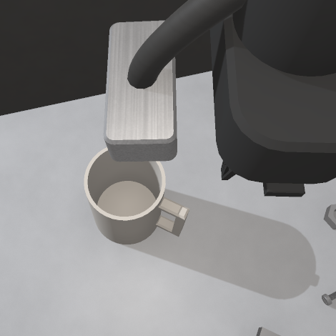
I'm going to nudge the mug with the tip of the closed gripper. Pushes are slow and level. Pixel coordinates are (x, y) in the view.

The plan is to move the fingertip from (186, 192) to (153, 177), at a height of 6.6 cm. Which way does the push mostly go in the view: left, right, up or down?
left

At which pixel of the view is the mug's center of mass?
(131, 201)

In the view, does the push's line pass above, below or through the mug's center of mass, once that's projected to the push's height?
Above it

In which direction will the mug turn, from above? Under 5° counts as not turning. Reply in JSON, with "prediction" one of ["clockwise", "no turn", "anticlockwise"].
{"prediction": "anticlockwise"}
